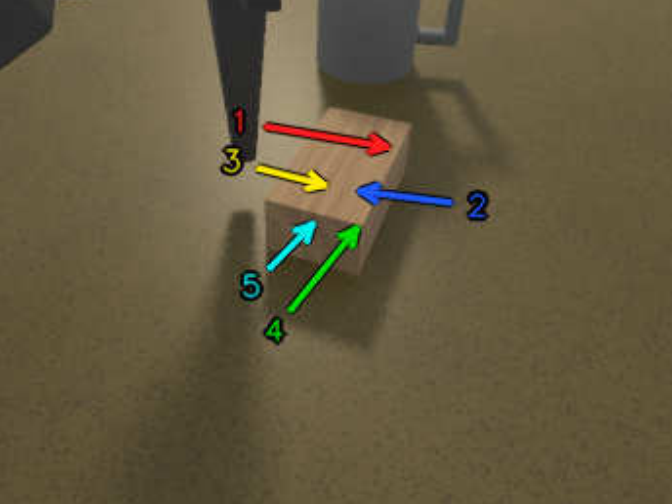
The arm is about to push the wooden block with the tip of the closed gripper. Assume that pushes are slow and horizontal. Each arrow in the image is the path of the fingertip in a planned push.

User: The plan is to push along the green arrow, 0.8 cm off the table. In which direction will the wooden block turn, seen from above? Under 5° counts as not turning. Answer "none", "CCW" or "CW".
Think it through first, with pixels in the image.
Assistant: The push goes from [290, 309] to [356, 228].
In the image, it goes mostly up.
The center of mass is at [343, 182]. Projected to the push's height, it's at [342, 192].
The push's line passes right of the center of mass.
Pushing up, right of the center of mass, turns it counterclockwise.
Answer: CCW
